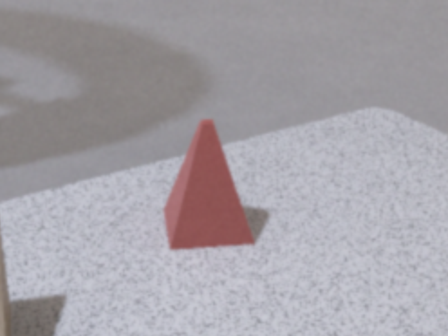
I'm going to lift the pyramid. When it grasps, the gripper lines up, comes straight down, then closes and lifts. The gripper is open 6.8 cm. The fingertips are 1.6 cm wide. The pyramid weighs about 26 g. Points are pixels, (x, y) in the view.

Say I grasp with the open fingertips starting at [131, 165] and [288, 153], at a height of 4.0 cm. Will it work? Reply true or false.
true
